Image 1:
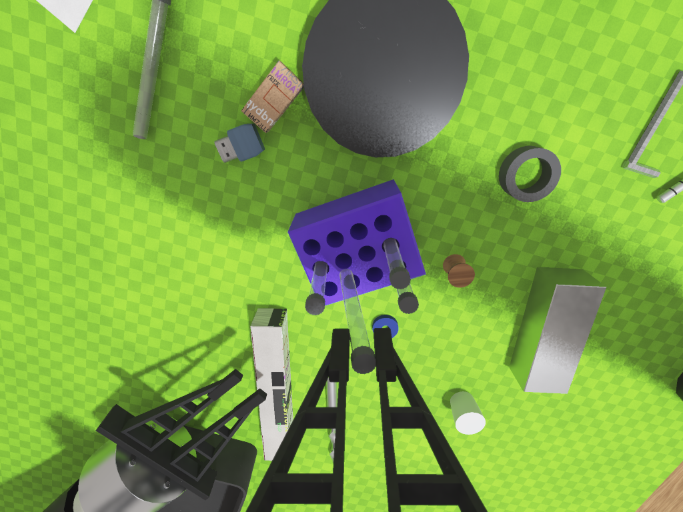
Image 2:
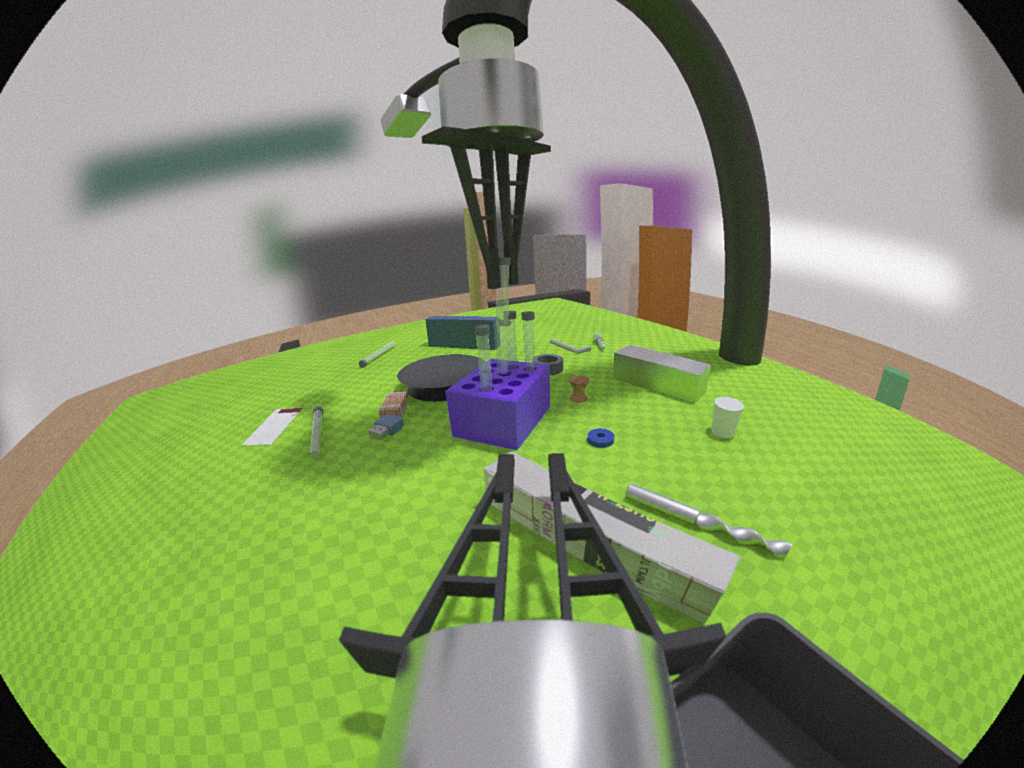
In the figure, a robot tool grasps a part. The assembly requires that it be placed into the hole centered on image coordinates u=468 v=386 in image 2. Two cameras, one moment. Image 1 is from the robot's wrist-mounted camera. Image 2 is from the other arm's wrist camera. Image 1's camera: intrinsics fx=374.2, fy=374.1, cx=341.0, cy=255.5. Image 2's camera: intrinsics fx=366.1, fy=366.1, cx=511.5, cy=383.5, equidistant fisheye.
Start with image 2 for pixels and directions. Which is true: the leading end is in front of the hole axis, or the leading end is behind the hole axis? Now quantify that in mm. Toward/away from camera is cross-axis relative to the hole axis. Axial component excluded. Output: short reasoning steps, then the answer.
Image 2: leading end at (502, 372), hole at (468, 386)
Image 1: leading end at (346, 274), hole at (311, 247)
Let g be the gap along the axis, d the offset away from image 2's camera, and s the offset to the right in image 2
s ≈ 27.6 mm
In image 2 it looks 8.1 mm out along the axis: 0.92 g + 0.4 d - 0.02 s = 8.1
In image 1 it looks 12.0 mm out along the axis: 0.38 g - 0.83 d + 0.41 s = 12.0
Solving: g = 8.1 mm, d = 2.9 mm
Answer: 2.9 mm behind
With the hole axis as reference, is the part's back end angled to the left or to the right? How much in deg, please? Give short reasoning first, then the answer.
Leading end at (502, 372)
50 mm back along its center line: (502, 310)
If it were straight, that would be at (498, 311)
The difference has a component of 4.7 px to the right
At about 1.31 px/mm, that's 4.7 / 1.31 = 3.6 mm
Its back end leans asin(3.6 / 50) = 4° that way, so its leading end points to the left
Answer: 4° right
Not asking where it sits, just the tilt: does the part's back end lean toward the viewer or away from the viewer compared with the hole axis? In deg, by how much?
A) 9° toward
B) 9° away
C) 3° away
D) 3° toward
C
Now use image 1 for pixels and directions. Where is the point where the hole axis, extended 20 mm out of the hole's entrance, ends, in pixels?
(309, 259)
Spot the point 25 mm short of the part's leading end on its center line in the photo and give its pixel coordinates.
(349, 292)
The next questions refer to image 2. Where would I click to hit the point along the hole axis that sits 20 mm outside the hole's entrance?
(466, 362)
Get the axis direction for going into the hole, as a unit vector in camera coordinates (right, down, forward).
[0.05, 0.92, 0.40]
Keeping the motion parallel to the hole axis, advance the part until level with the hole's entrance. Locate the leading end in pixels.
(502, 382)
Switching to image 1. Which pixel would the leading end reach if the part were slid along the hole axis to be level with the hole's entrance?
(346, 268)
